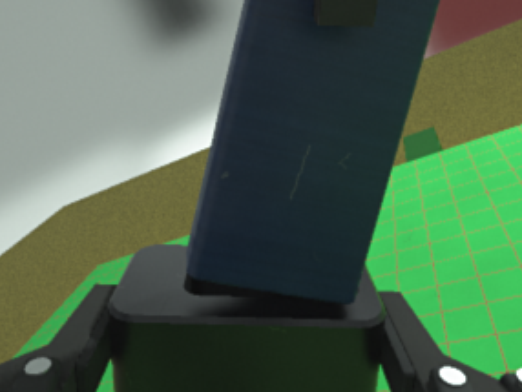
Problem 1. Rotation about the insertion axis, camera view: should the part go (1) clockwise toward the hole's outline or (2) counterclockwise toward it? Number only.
1

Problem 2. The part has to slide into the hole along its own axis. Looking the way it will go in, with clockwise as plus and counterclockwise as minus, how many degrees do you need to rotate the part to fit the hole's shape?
+7°

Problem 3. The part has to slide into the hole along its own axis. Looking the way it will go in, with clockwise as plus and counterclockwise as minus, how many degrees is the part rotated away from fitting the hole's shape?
-7°

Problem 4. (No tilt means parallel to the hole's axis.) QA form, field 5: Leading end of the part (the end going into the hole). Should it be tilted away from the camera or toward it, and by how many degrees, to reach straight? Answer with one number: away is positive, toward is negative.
9°

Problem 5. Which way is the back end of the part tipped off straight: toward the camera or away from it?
The back end is tipped away from the camera.

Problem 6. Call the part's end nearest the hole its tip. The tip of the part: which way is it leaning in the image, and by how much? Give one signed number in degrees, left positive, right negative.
12°

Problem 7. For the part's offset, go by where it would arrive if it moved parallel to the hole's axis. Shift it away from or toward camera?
Away

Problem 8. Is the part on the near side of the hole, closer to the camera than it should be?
Yes
